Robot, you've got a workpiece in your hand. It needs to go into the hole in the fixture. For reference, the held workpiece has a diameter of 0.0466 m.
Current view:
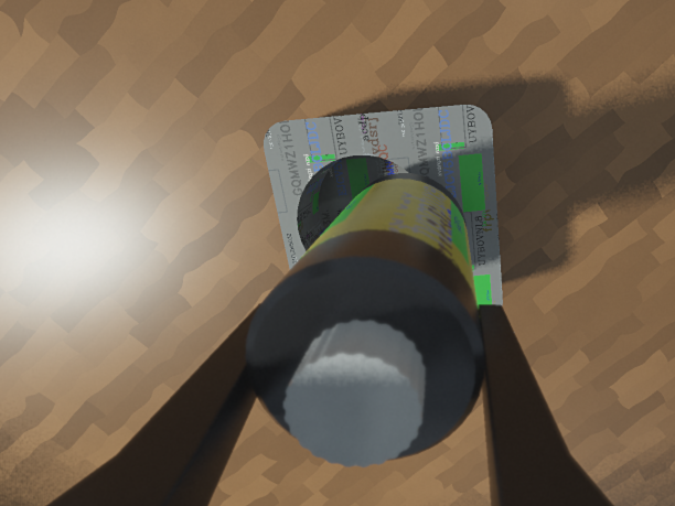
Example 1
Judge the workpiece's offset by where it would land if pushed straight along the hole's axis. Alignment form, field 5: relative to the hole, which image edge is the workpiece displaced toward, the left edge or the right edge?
Right edge

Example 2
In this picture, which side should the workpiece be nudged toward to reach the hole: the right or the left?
It should be nudged toward the left.

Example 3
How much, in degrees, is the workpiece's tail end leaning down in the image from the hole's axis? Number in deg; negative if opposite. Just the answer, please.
+3

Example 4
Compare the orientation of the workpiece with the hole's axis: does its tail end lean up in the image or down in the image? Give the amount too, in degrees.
Down, 3 deg

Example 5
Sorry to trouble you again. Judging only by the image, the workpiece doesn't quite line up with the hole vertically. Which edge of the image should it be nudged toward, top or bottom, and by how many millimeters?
Top, 1.3 mm

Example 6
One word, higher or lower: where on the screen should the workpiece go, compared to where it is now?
higher
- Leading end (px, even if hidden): [407, 232]
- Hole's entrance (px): [365, 224]
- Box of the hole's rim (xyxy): [297, 155, 433, 287]
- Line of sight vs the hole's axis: 14 deg
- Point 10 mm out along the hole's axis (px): [362, 229]
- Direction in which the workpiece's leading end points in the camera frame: [-0.03, -0.37, 0.93]

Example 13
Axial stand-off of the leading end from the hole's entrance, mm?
Hard to tell from nearly end-on: probably 3 to 24 mm. A look from the side would settle it.
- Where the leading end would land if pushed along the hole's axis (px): [408, 227]
